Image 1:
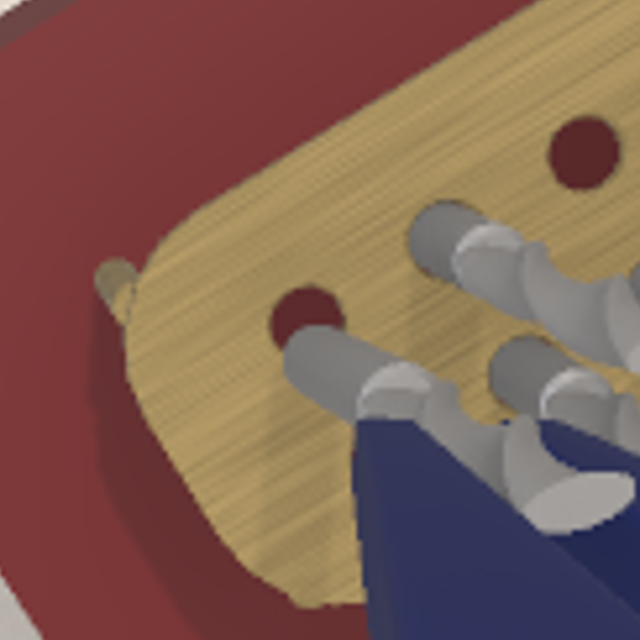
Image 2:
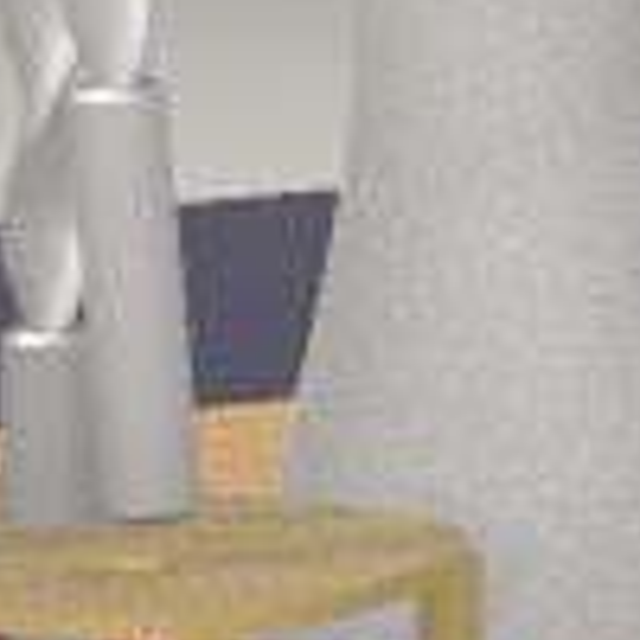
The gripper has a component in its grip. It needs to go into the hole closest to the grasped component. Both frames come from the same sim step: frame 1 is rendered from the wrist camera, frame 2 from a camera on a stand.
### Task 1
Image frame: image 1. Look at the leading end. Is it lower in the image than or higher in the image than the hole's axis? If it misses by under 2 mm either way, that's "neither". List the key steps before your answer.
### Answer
Leading end at (317, 360), hole at (309, 325)
Gap along the axis ≈ 4.1 mm
Pushed straight in, it lands at (308, 352)
Its miss has a component of 27.0 px down in the image
Scale that way ≈ 9.3 px/mm
Offset = 27.0 / 9.3 = 2.9 mm
=> Lower
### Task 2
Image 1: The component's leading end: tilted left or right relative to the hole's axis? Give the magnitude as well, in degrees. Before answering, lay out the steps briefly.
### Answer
Leading end at (317, 360)
50 mm back along its center line: (463, 439)
If it were straight, that would be at (469, 497)
The difference has a component of 7.7 px left
At about 12.9 px/mm, that's 7.7 / 12.9 = 0.6 mm
Its tail end leans asin(0.6 / 50) = 1° that way, so its leading end points right
=> Right, 1 degree
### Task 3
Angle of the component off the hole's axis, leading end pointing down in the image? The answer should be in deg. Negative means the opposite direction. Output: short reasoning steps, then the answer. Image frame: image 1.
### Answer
Leading end at (317, 360)
50 mm back along its center line: (463, 439)
If it were straight, that would be at (469, 497)
The difference has a component of 57.0 px up in the image
At about 12.63 px/mm, that's 57.0 / 12.63 = 4.5 mm
Its tail end leans asin(4.5 / 50) = 5° that way, so its leading end points down in the image
=> 5
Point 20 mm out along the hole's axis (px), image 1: (358, 365)
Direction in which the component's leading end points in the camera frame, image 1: [0.00, -0.02, 1.00]
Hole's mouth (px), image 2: (120, 571)
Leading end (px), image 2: (154, 514)
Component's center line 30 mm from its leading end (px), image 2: (118, 129)
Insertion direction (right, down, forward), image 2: [0.01, 0.99, 0.12]
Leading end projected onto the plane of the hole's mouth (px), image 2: (155, 567)
